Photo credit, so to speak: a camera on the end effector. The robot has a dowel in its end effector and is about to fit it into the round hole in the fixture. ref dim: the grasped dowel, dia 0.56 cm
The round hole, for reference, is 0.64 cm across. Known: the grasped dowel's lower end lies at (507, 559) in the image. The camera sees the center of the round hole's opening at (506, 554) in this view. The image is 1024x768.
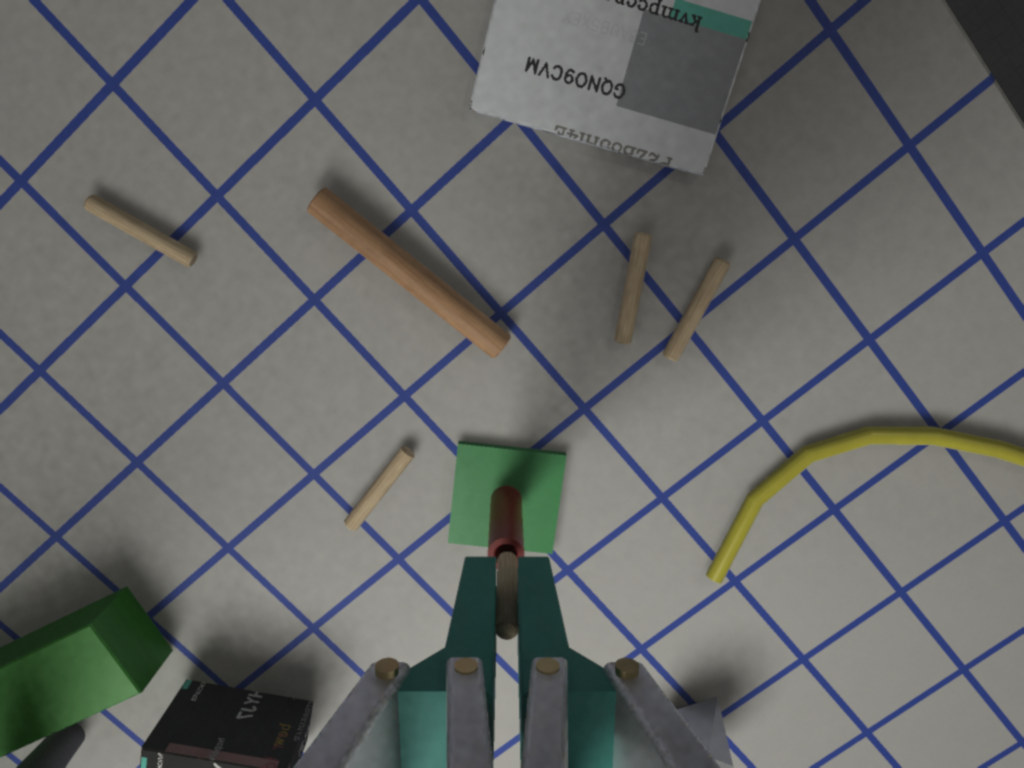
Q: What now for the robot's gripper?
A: It's lined up and straight, so slide it straight in.
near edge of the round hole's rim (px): (506, 544)
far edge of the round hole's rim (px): (506, 564)
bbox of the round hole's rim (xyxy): [494, 544, 517, 564]
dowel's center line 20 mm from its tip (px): (507, 597)
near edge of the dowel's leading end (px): (507, 552)
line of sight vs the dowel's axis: 28.5°
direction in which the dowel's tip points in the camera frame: [0.00, -0.26, 0.96]
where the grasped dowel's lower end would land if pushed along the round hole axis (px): (507, 554)
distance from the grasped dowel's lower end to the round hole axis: 0 mm
